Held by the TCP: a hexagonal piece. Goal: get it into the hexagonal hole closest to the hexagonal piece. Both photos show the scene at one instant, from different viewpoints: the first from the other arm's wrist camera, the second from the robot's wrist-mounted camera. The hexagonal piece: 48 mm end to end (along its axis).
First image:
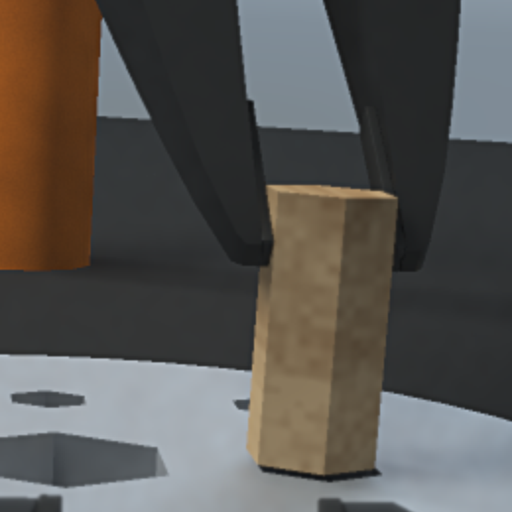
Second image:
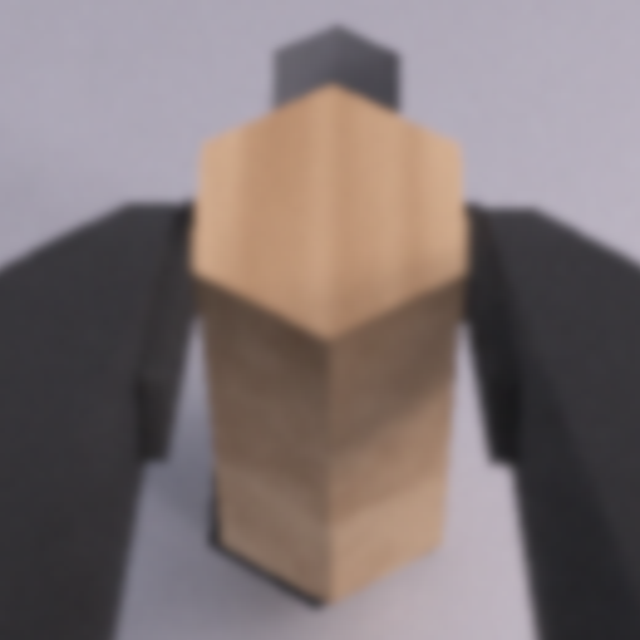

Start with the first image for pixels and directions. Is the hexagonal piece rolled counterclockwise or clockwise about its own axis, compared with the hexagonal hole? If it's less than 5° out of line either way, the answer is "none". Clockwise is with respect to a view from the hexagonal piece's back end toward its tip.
none
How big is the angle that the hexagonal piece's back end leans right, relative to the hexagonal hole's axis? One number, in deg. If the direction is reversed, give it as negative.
1
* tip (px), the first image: [309, 458]
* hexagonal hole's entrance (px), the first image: [316, 465]
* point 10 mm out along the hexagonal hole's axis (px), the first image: [320, 411]
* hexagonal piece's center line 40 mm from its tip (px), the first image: [327, 238]
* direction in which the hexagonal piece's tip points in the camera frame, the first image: [-0.07, 0.98, 0.16]
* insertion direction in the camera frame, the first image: [-0.06, 0.99, 0.16]
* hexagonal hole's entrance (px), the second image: [320, 490]
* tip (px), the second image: [333, 486]
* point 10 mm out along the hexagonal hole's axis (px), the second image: [320, 442]
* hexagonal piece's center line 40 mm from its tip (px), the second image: [330, 263]
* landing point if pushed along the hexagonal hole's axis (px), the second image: [333, 492]
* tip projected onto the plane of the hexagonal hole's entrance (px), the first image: [309, 464]
